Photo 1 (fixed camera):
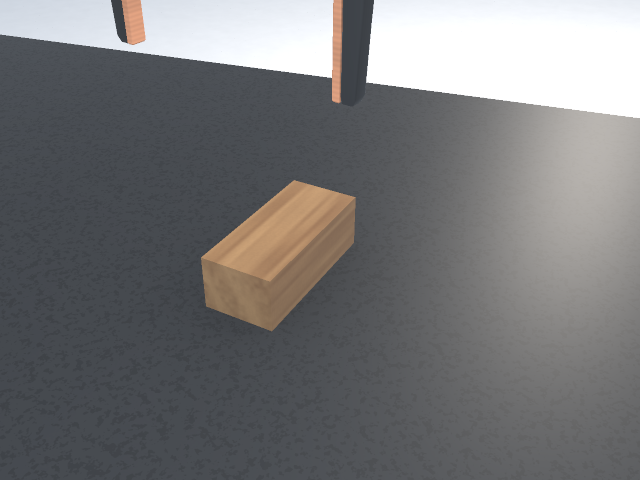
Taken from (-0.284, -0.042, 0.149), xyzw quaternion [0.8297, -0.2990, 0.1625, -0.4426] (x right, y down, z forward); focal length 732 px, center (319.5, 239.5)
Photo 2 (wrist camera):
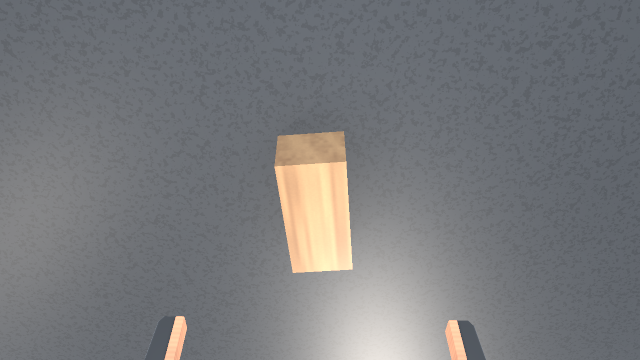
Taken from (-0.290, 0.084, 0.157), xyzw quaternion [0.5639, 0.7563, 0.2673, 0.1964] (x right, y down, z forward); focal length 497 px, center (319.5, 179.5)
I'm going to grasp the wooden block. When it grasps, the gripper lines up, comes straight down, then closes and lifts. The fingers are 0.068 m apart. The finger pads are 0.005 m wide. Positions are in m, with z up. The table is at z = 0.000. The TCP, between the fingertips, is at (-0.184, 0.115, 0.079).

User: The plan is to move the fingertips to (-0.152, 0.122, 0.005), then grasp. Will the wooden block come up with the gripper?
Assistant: Yes

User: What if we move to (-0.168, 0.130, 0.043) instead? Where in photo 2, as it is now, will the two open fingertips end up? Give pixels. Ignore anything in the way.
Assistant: (246, 265) and (443, 268)

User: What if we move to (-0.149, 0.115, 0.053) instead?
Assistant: (189, 313) and (387, 316)

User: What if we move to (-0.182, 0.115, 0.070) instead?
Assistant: (192, 294) and (436, 298)
